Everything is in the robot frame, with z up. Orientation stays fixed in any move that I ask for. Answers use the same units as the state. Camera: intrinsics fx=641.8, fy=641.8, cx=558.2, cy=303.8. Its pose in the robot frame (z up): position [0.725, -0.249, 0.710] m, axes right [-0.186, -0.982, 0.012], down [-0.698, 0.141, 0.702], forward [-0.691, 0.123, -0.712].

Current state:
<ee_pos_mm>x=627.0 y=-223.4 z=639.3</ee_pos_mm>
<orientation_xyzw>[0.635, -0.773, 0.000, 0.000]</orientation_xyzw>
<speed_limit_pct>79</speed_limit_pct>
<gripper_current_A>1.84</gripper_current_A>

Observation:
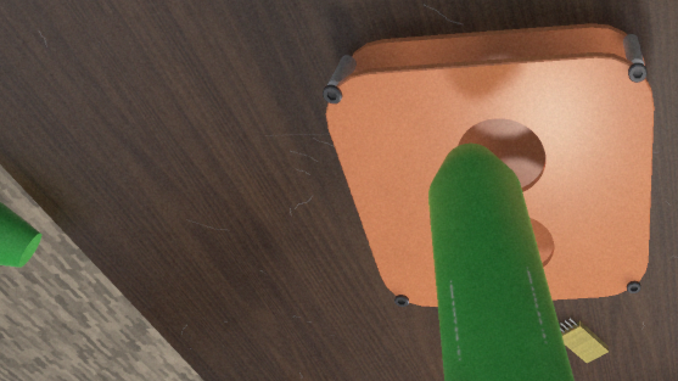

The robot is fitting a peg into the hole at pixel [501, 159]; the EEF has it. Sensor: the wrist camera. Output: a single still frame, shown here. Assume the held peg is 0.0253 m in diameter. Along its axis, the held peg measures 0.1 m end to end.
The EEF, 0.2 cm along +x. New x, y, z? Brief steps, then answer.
Now at x=627.0 y=-223.4 z=639.3
Move by x=2.0 y=0.0 z=0.0
x: 627.0 + 2.0 = 629.0
y: -223.4 + 0.0 = -223.4
z: 639.3 + 0.0 = 639.3
Final answer: x=629.0 y=-223.4 z=639.3
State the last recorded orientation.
[0.635, -0.773, 0.000, 0.000]
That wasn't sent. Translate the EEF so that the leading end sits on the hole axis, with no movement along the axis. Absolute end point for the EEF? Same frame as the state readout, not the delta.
x=611.7 y=-227.2 z=639.3
